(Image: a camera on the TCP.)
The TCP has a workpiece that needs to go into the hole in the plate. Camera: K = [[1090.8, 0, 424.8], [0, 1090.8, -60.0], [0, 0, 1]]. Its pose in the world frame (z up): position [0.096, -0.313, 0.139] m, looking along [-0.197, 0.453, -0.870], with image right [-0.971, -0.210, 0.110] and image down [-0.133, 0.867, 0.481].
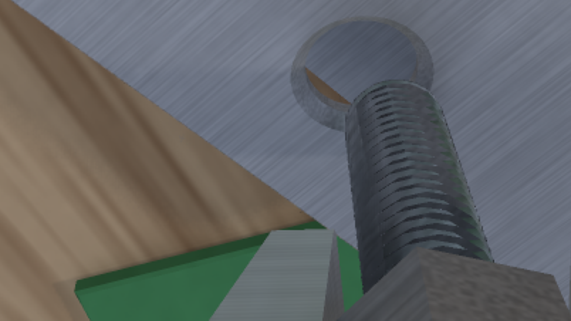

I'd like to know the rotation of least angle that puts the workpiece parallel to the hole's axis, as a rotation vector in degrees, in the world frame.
[-15, -3, 0]

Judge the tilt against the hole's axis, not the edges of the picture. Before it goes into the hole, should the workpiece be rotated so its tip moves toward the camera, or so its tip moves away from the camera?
It should be rotated so its tip moves toward the camera.

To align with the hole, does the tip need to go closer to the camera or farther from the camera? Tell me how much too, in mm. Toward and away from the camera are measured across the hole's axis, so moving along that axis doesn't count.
5.6 mm closer

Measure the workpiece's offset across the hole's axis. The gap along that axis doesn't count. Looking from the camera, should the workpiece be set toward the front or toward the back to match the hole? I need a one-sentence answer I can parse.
It should be set toward the front.

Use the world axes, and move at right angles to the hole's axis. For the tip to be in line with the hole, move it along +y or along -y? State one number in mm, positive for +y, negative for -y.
-4.5

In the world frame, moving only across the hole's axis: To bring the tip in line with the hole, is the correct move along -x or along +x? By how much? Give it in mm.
4.5 mm +x

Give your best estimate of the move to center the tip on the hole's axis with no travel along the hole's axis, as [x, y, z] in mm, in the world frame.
[4.5, -4.5, 0.0]

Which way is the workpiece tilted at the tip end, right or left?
Left

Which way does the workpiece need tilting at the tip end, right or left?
Right

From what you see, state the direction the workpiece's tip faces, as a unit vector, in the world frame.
[-0.04, 0.25, -0.97]

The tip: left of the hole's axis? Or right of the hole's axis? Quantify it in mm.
3.0 mm right

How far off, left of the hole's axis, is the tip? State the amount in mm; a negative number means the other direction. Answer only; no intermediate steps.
-3.0
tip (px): (394, 124)
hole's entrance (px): (362, 76)
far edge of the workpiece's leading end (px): (400, 169)
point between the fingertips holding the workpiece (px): (455, 276)
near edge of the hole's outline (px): (356, 28)
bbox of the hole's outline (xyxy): [305, 28, 419, 121]
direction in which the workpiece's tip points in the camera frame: [-0.12, -0.24, 0.96]
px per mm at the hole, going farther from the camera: 7.0
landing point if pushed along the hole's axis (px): (392, 111)
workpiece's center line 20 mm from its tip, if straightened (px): (411, 248)
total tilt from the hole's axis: 15 deg
